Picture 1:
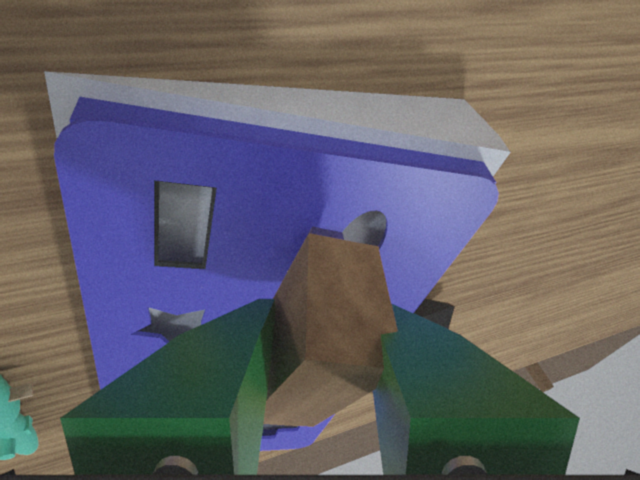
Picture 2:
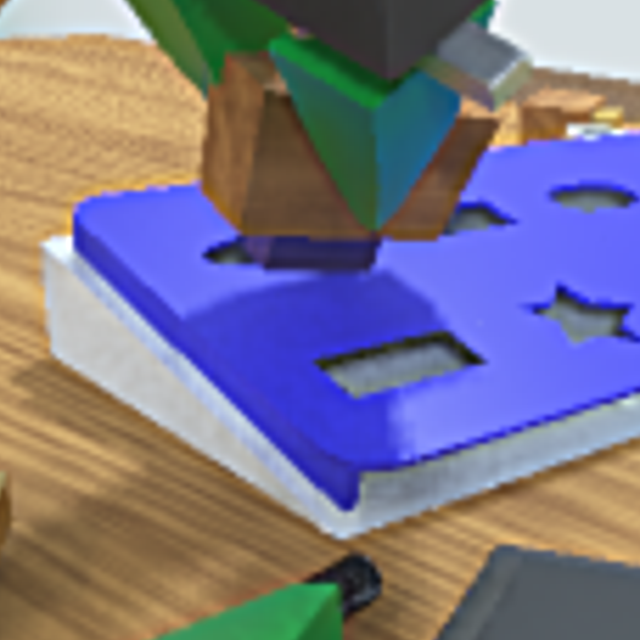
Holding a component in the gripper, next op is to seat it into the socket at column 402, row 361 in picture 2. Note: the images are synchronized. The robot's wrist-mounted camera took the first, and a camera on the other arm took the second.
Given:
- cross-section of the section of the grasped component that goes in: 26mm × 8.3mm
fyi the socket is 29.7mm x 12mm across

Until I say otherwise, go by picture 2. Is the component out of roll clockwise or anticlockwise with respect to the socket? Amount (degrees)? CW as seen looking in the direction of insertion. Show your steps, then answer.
Across its leading end, its midline runs from (255, 261) to (358, 263)
Matched to the socket, that would run from (256, 262) to (357, 261)
So it's rolled about 2° clockwise
Final answer: 2° clockwise

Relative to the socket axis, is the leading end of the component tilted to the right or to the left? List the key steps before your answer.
Leading end at (308, 262)
10 mm back along its center line: (322, 219)
If it were straight, that would be at (313, 217)
The difference has a component of 9.3 px to the right
At about 5.13 px/mm, that's 9.3 / 5.13 = 1.8 mm
Its back end leans asin(1.8 / 10) = 10° that way, so its leading end points to the left
Final answer: left

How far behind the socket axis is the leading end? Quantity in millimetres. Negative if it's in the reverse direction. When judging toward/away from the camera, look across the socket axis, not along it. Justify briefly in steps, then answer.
Picture 2: leading end at (308, 262), socket at (402, 361)
Picture 1: leading end at (312, 253), socket at (182, 230)
Let g be the gap along the axis, d the offset away from picture 2's camera, and s the offset to the right in picture 2
s ≈ -20.6 mm
In picture 2 it looks 16.8 mm out along the axis: 0.86 g + 0.5 d + 0.03 s = 16.8
In picture 1 it looks 34.4 mm across the axis (right is positive): 0.8 d - 0.6 s = 34.4
Solving: g = 4.2 mm, d = 27.6 mm
Final answer: 27.6

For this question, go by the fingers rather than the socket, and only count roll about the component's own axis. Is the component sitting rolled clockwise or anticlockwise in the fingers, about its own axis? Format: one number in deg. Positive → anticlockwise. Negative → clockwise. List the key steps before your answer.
Across its leading end, its midline runs from (255, 261) to (358, 263)
Square in the fingers, that would run from (267, 271) to (346, 253)
So it's rolled about 19° clockwise
Final answer: -19

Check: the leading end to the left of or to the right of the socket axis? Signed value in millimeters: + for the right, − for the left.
-20.6

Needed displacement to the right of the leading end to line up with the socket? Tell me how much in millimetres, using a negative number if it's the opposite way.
20.6

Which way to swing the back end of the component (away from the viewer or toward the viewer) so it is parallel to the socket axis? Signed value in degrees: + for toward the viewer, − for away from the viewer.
2
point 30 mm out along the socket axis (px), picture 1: (172, 333)
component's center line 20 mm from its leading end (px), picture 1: (311, 321)
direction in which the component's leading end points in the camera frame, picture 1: [0.00, -0.83, 0.56]
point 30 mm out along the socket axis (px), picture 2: (426, 217)
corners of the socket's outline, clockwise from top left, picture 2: (318, 361), (444, 332), (482, 361), (355, 394)
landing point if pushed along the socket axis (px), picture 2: (306, 279)
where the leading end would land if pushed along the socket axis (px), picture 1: (310, 242)

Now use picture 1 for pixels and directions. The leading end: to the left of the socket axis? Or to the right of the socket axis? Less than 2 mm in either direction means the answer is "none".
right

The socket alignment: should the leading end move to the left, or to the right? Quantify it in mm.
33.7 mm left
